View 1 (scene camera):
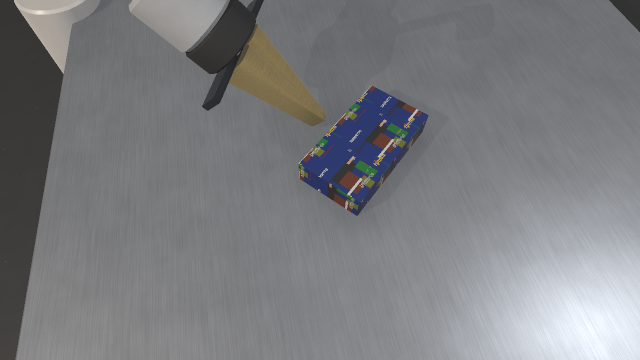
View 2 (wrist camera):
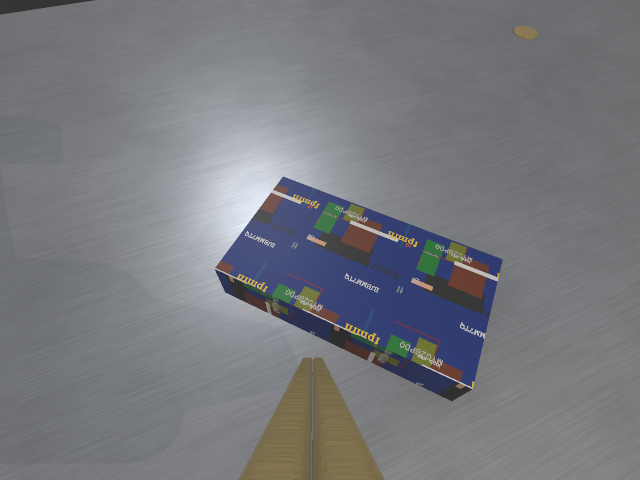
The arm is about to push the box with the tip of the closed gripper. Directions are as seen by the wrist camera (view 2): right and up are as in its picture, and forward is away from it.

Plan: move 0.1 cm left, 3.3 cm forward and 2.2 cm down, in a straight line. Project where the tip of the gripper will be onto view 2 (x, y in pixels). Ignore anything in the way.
(312, 395)

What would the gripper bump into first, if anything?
The table
